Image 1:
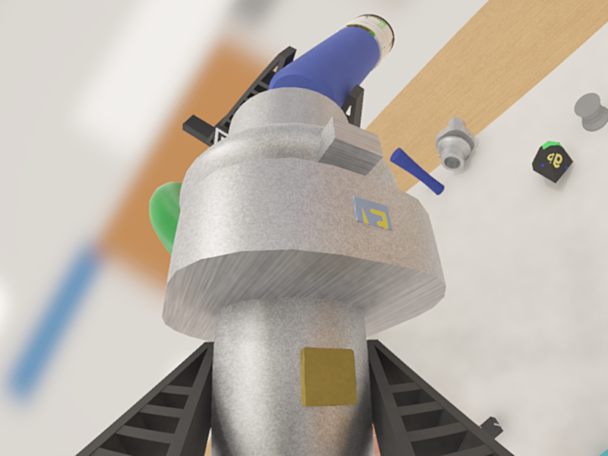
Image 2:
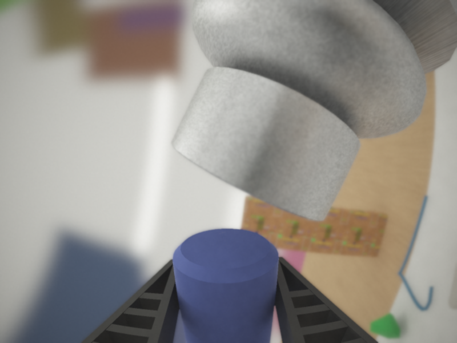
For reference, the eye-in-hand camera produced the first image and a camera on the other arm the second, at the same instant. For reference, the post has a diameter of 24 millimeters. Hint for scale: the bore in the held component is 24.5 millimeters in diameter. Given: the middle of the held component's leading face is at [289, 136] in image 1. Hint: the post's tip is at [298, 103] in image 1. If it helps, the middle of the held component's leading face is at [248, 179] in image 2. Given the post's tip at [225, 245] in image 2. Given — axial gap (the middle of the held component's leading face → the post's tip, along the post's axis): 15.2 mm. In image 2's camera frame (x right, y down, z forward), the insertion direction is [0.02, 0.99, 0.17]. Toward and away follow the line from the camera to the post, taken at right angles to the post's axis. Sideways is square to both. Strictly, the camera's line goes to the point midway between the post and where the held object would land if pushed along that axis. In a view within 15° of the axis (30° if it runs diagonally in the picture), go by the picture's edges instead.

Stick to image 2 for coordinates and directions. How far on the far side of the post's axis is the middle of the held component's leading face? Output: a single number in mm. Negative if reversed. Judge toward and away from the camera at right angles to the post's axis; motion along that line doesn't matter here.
-0.7
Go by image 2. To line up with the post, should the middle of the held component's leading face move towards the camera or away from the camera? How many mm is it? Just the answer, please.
away, 0.7 mm
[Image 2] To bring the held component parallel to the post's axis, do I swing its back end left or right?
left
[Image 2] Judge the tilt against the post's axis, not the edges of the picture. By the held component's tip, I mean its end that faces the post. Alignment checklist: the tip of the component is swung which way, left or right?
left
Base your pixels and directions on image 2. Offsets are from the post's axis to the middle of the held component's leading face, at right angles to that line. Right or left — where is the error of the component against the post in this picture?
Right
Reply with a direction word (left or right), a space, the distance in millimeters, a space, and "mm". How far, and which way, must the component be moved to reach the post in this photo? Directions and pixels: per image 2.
left 5.1 mm
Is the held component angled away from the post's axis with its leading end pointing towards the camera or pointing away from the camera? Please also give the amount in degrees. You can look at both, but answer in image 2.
towards, 2.6°
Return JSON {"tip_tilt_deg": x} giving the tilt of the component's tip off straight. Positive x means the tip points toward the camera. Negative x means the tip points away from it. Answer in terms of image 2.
{"tip_tilt_deg": 2.6}
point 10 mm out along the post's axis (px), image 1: [283, 117]
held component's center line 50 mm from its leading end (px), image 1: [290, 309]
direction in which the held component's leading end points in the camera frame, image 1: [-0.03, -0.85, 0.53]
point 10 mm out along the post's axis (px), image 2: [224, 202]
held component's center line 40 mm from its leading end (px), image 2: [324, 20]
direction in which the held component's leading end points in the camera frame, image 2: [-0.44, 0.89, 0.12]
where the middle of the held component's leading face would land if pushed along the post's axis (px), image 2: [248, 246]
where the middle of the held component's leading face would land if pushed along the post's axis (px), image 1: [310, 112]
